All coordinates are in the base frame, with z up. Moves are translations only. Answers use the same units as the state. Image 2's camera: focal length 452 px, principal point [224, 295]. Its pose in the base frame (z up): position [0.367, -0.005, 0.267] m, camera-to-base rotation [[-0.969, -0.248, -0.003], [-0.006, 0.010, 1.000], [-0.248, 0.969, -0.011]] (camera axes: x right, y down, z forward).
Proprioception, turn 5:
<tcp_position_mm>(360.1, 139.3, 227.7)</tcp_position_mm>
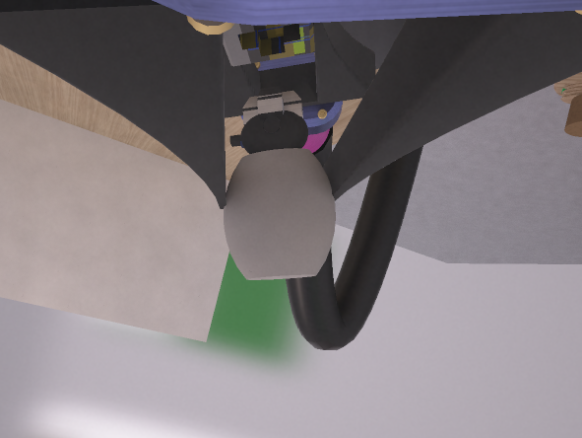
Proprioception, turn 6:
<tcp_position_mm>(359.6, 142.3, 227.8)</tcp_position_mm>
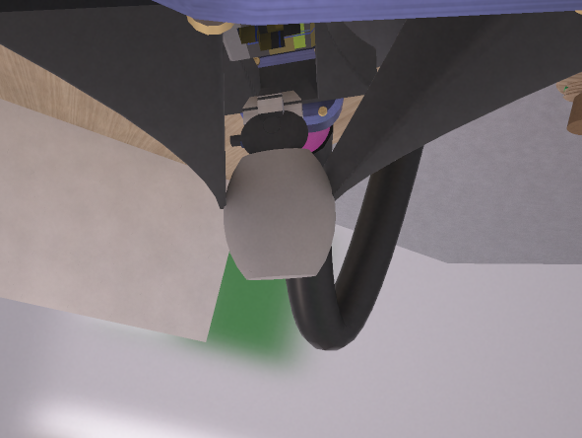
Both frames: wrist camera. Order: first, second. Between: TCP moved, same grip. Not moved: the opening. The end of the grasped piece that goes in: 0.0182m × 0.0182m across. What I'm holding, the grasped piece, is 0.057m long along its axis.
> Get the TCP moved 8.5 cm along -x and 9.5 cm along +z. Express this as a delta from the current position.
(-85.0, 0.0, 95.0)
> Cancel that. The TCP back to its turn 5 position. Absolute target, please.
(360.1, 139.3, 227.7)
